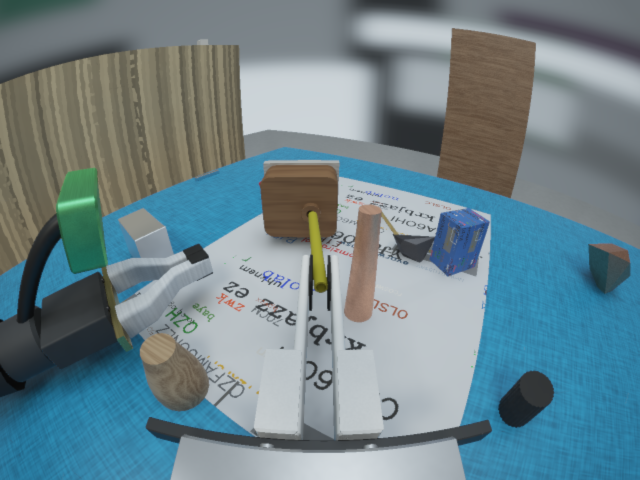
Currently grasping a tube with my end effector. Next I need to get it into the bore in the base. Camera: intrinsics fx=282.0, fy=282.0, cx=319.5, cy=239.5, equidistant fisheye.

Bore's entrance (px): (310, 214)
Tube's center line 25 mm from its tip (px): (314, 226)
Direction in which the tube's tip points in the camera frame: [-0.07, -0.45, 0.89]
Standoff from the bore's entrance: 7 mm
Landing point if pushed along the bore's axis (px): (312, 212)
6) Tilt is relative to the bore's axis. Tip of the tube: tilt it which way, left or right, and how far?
4° to the right
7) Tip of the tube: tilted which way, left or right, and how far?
4° to the left
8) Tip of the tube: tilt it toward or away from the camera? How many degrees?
Toward, 5°
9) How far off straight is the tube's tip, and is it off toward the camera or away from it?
5°, away from the camera
